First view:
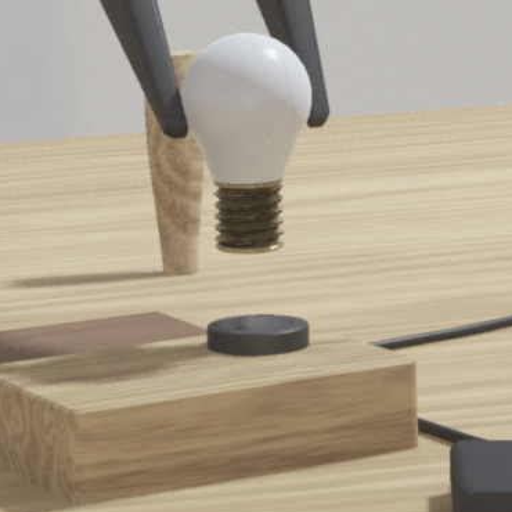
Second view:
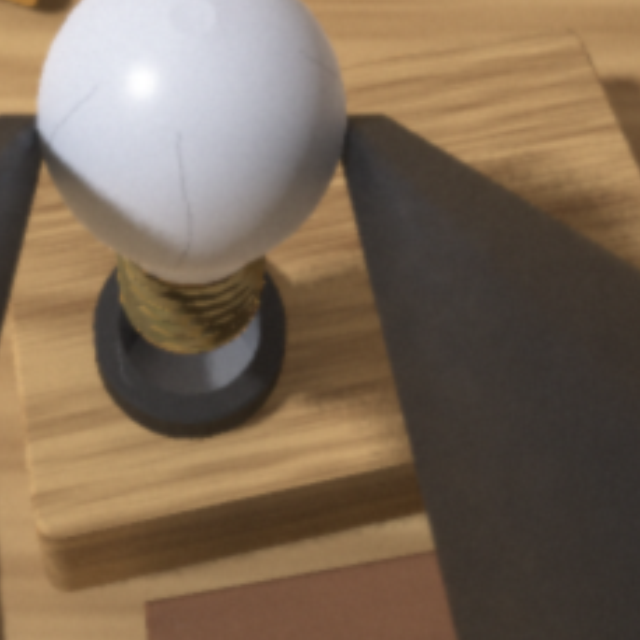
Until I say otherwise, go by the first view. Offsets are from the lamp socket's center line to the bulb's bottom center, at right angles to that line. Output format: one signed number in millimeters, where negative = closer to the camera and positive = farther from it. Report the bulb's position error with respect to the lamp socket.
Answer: 3.6

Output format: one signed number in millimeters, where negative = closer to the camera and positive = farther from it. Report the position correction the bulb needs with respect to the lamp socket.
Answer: -3.6

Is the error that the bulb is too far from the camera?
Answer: Yes

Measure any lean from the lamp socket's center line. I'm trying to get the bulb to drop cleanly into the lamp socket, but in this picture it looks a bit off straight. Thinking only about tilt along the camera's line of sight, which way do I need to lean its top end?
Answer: Away from the camera

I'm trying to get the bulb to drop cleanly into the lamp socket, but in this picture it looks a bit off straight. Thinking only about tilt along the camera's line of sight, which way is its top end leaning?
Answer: Toward the camera

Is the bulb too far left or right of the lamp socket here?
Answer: left
